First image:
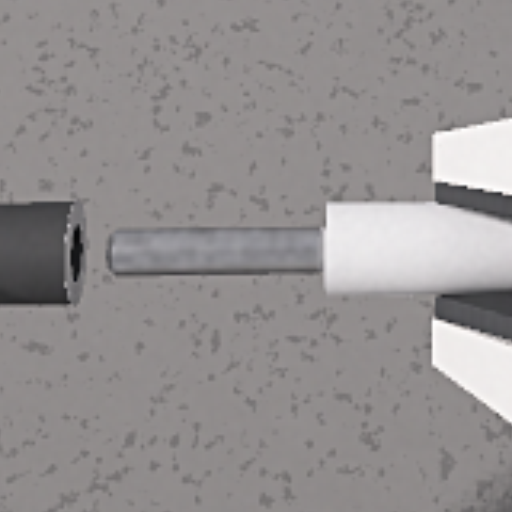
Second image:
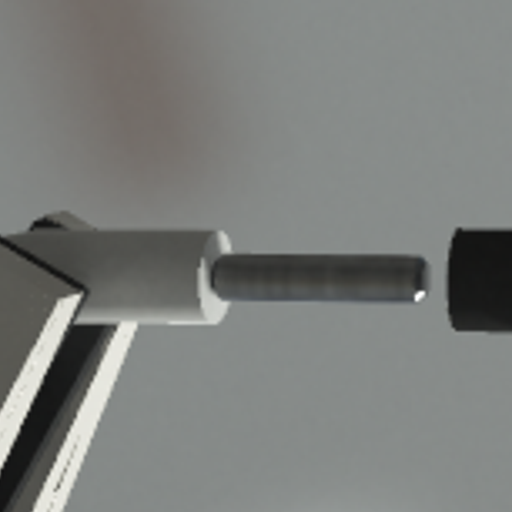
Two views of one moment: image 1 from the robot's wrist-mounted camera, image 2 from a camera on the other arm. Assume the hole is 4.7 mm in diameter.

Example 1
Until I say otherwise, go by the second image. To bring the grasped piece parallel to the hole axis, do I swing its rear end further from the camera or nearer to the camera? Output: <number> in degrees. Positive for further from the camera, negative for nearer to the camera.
0
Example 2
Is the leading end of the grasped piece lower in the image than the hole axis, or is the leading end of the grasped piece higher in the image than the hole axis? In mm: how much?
0 mm
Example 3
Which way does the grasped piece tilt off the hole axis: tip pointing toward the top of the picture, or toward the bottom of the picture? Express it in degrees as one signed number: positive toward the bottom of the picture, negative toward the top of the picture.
0
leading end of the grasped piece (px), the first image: (109, 252)
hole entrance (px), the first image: (76, 253)
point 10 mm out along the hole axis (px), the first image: (198, 251)
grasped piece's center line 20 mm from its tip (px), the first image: (350, 249)
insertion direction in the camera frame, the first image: [-0.99, 0.00, -0.12]
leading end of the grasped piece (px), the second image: (426, 279)
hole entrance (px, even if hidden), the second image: (458, 279)
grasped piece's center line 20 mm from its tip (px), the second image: (193, 276)
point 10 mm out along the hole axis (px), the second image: (340, 278)
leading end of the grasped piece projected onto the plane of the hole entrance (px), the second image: (458, 279)
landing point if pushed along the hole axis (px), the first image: (76, 253)
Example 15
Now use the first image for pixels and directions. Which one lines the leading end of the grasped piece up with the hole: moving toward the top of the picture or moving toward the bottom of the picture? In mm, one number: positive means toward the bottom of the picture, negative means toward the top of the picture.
0
